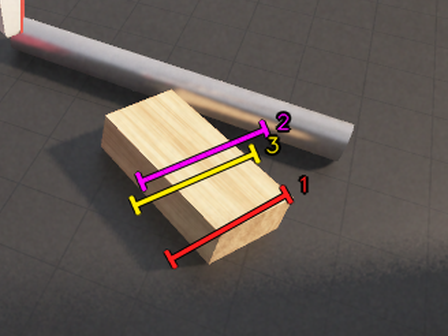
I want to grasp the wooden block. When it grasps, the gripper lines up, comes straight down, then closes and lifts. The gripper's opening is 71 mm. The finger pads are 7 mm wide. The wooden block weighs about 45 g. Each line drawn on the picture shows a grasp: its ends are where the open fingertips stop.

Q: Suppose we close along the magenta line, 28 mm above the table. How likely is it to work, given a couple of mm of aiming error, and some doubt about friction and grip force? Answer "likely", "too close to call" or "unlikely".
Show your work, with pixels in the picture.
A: Open fingertips: (140, 181) and (265, 129)
Way in: clear.
Between the pads: nothing. They close 6 mm short of it.
Answer: unlikely
